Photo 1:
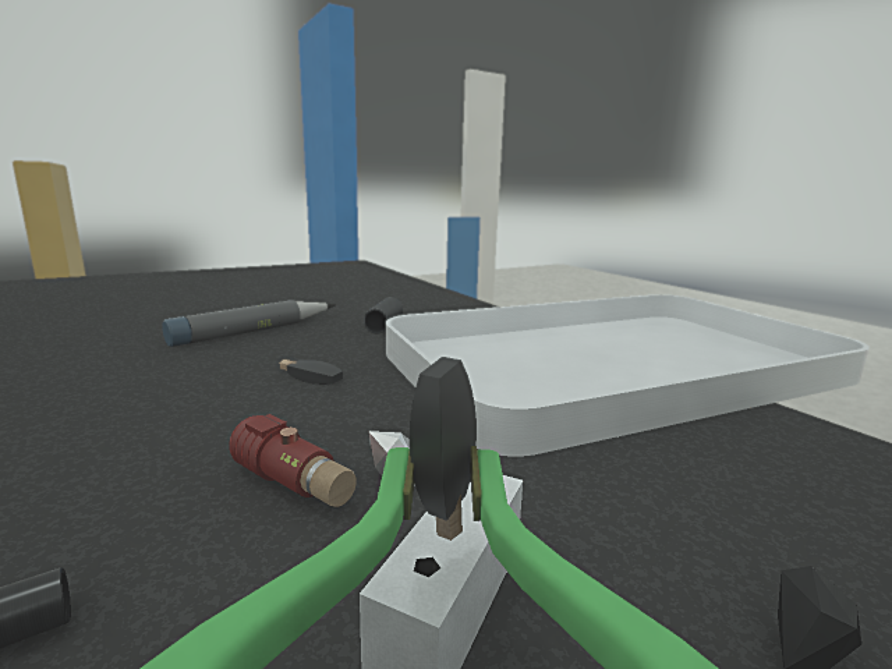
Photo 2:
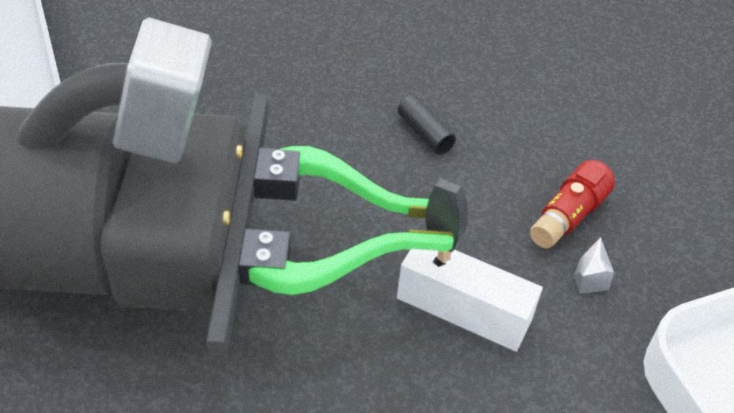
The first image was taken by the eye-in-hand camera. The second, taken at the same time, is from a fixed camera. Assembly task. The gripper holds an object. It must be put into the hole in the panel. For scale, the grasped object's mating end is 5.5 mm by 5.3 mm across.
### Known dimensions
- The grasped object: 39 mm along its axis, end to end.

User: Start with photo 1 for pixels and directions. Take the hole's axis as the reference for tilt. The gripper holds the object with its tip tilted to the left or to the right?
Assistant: The tip is tilted to the right.
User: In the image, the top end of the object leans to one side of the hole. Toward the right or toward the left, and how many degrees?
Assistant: Toward the left, 4°
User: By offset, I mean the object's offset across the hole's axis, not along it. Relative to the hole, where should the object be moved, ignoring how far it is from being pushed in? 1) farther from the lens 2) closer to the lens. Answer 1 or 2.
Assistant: 2
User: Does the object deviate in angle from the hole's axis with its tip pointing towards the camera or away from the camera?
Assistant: Away
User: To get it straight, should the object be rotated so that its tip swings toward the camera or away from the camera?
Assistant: Toward the camera
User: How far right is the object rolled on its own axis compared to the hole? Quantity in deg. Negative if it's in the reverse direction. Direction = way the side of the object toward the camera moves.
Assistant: -4
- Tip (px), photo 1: (449, 531)
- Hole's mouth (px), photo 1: (426, 566)
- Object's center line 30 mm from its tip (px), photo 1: (443, 408)
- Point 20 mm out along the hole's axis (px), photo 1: (427, 485)
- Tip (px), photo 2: (444, 257)
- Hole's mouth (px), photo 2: (439, 261)
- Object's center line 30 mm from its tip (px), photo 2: (447, 203)
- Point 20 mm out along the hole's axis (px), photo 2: (445, 229)
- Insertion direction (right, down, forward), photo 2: [-0.06, 0.67, 0.74]
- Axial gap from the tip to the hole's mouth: 0.008 m
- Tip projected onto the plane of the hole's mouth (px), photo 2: (442, 270)
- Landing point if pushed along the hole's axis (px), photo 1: (448, 563)
